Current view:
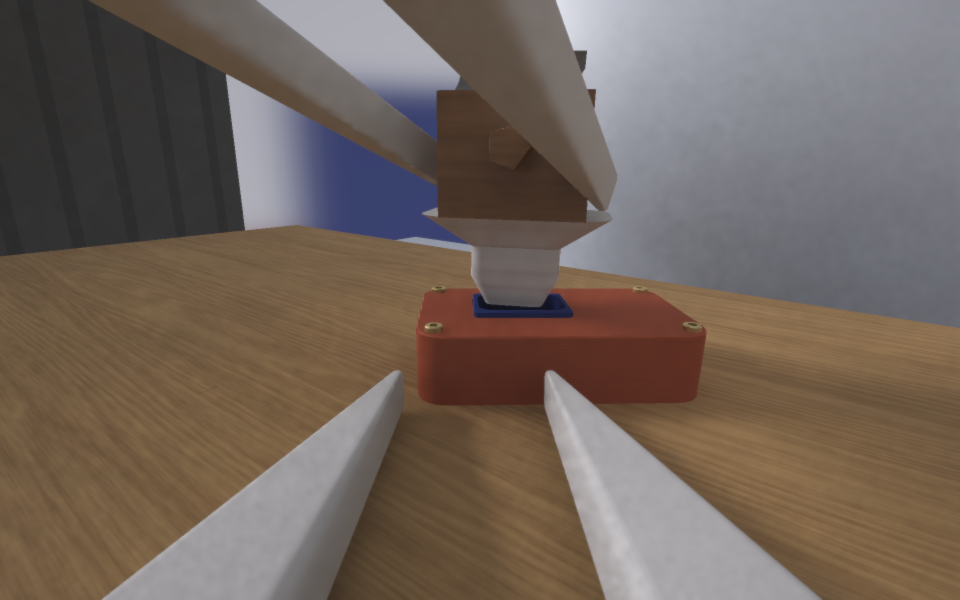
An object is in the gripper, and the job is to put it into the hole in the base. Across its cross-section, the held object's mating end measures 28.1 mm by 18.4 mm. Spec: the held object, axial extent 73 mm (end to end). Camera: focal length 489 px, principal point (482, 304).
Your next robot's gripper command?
Roll the object 13.4 deg anticlockwise, as seen from its tail end. Move the object 1.8 mm to the right and 0.7 mm toward the viewer. Then slide it straight in.
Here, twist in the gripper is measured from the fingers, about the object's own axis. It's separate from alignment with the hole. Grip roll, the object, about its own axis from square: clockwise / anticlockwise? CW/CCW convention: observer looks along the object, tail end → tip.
Anticlockwise
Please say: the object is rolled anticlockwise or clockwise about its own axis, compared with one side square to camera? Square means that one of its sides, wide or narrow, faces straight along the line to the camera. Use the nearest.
Clockwise
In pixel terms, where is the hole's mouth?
(520, 301)
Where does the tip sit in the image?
(514, 300)
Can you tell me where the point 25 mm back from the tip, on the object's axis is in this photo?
(517, 226)
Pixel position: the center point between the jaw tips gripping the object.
(530, 189)
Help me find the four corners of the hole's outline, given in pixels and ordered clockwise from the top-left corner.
(476, 294), (556, 294), (568, 310), (479, 310)
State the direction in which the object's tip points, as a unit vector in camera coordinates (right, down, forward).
[-0.01, 0.96, 0.29]
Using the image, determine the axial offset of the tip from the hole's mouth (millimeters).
0.2
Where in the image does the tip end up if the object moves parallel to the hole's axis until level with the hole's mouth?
(514, 301)
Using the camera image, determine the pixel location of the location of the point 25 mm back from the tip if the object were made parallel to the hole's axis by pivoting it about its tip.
(517, 226)
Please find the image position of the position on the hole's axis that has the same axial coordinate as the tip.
(520, 301)
